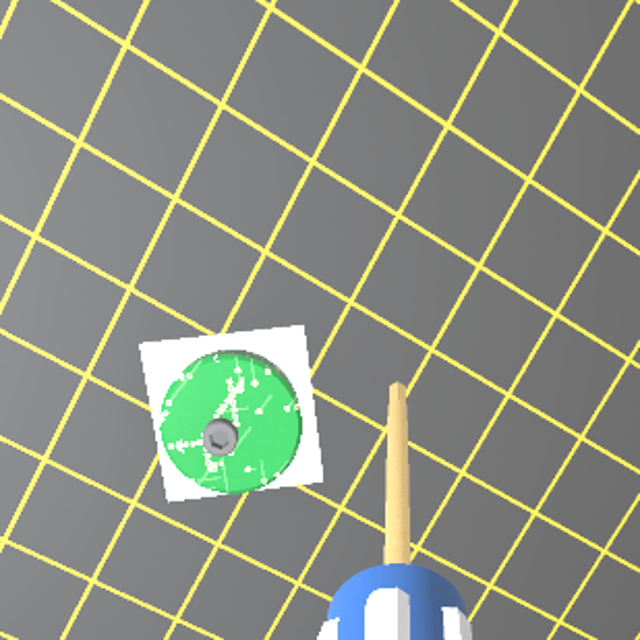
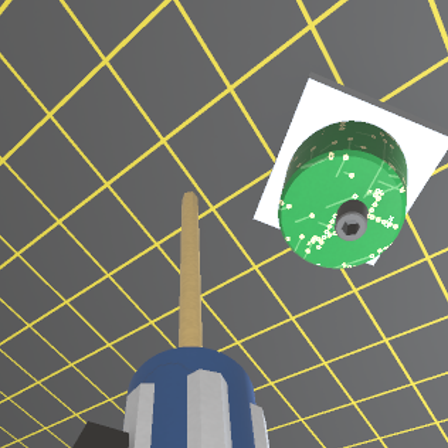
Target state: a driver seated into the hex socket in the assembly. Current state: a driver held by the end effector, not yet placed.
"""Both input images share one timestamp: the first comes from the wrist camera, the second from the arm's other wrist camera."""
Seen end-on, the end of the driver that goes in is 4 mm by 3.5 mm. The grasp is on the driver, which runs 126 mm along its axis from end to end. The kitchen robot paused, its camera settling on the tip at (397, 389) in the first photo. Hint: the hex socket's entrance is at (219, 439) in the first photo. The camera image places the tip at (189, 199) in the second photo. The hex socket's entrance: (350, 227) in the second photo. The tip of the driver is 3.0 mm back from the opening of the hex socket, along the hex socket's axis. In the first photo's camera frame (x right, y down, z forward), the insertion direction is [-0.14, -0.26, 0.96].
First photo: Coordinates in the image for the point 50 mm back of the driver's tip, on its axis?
(397, 503)
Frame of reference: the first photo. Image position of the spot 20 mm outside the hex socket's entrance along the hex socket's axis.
(213, 458)
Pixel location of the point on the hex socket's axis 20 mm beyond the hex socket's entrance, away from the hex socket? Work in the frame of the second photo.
(344, 277)
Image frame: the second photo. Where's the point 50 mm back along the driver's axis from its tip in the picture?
(190, 296)
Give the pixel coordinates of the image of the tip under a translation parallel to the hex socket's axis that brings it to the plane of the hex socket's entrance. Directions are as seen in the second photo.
(192, 192)
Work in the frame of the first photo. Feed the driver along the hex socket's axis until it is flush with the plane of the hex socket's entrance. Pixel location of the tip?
(395, 388)
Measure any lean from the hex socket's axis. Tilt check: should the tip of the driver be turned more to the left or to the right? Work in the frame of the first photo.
left
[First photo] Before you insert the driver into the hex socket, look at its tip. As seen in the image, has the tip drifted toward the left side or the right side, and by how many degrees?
The right side, 7.5 degrees
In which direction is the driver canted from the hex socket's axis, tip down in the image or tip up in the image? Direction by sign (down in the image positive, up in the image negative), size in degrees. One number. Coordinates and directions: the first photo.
-14.8
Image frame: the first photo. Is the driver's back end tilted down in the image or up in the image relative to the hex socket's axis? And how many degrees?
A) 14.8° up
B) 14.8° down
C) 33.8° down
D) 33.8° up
B
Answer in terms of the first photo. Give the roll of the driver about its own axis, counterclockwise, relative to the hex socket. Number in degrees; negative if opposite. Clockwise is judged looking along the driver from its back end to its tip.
-4.8
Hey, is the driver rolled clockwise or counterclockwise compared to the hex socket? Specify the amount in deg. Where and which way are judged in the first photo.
Clockwise, 4.8°
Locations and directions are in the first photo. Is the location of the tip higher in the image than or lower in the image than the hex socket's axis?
Higher
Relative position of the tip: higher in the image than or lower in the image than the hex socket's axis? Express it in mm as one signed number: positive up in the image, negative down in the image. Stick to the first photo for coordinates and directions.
10.5
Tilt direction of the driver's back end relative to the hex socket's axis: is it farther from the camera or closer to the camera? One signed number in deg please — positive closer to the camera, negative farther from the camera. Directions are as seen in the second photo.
12.7
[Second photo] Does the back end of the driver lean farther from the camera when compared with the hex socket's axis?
No
